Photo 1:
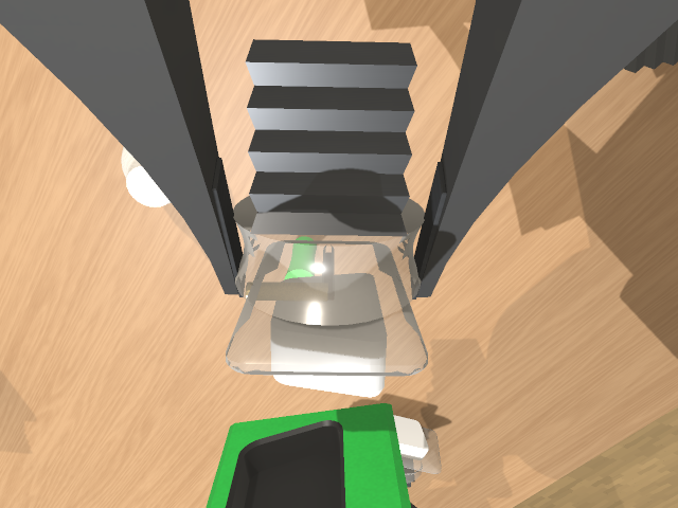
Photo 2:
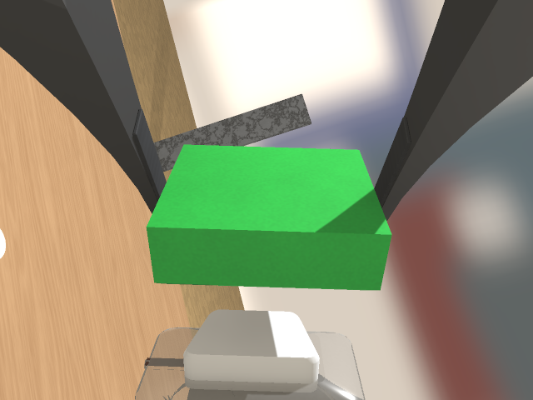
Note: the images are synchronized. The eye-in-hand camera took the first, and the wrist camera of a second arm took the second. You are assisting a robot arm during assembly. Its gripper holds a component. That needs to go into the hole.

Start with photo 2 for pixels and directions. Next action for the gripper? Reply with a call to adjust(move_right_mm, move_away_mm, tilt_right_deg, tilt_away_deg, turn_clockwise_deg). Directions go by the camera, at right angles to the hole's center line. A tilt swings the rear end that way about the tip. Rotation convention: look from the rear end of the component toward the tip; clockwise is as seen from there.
adjust(4.2, 11.7, 0, 9, 0)

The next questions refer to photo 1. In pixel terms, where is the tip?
(327, 352)

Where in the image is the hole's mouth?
(287, 479)

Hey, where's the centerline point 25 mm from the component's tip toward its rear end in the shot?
(329, 226)

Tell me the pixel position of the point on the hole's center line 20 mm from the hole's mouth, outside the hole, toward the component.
(269, 391)

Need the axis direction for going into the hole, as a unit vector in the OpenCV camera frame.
[0.14, 0.95, 0.29]

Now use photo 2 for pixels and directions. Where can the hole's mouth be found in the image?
(271, 230)

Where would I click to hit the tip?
(252, 331)

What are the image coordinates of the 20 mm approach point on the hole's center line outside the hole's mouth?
(269, 288)

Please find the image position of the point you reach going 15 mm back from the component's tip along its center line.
(252, 376)

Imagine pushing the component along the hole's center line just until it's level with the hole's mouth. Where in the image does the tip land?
(253, 258)

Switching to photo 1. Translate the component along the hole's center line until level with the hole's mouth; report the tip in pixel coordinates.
(345, 458)

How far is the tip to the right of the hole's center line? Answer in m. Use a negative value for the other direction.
0.012

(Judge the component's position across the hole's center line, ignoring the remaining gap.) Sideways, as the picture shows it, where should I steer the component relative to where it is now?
Further left
